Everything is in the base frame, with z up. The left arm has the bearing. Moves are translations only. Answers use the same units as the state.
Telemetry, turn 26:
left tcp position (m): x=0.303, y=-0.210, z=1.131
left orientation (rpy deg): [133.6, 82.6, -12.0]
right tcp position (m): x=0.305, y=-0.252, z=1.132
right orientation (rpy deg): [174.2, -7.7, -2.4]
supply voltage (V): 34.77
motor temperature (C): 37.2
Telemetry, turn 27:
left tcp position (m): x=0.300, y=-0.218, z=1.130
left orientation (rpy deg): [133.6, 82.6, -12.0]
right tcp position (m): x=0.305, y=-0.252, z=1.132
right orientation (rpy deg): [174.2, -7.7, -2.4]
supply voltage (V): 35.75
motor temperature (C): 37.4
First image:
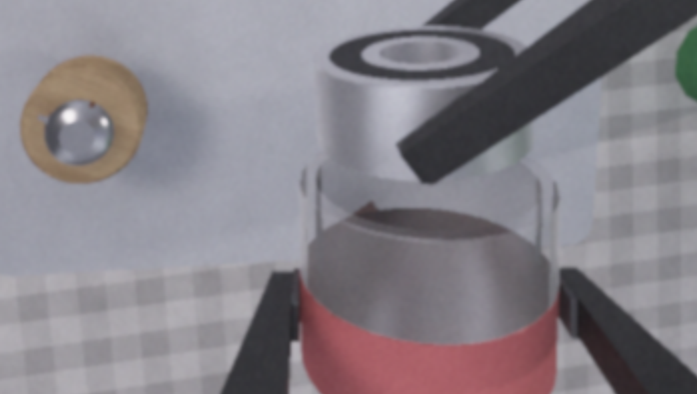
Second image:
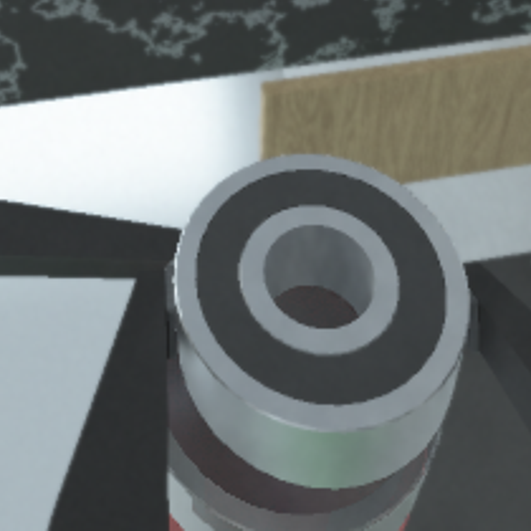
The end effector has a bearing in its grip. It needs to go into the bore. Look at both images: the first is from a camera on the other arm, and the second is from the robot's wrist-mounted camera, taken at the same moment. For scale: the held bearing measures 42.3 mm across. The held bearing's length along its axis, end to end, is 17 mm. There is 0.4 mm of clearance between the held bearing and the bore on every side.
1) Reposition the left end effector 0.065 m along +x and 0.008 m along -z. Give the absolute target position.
x=0.365, y=-0.218, z=1.122
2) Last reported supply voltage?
35.75 V
